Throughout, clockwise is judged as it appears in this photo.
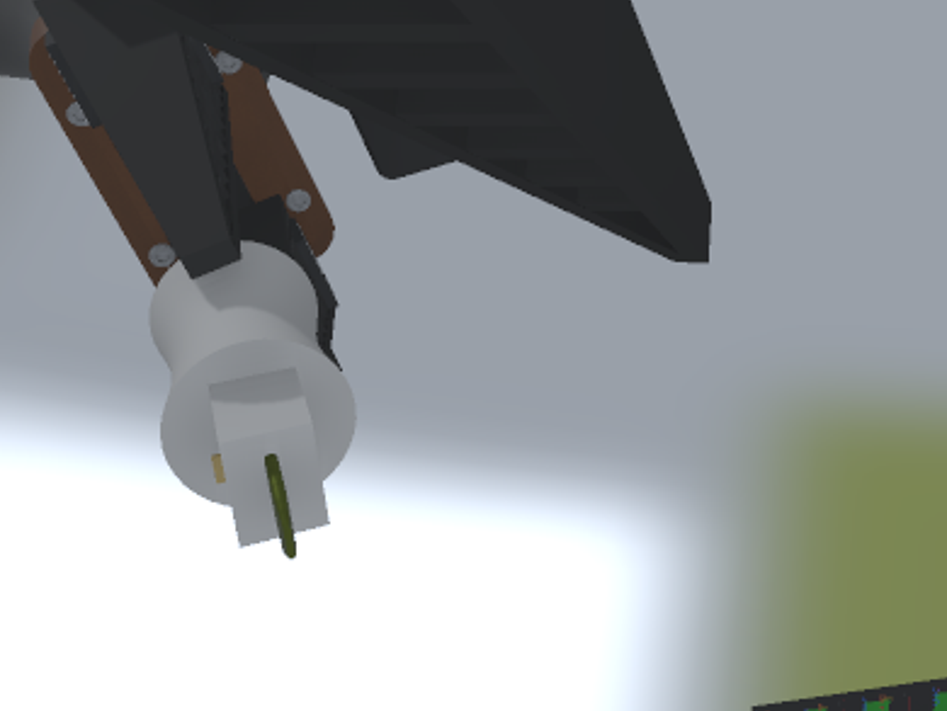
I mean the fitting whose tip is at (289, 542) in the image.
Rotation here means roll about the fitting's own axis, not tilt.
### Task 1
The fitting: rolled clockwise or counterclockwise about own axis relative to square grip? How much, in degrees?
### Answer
clockwise, 15 degrees
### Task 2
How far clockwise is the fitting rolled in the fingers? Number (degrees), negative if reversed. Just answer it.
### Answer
+15
